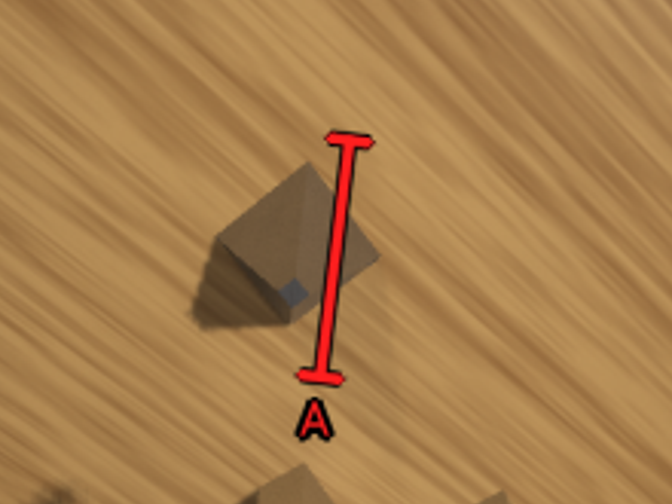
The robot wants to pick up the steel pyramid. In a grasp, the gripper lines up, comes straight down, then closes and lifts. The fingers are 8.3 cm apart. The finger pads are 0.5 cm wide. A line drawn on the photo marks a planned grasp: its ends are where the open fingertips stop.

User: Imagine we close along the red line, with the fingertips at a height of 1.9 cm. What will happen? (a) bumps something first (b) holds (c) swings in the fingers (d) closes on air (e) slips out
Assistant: e
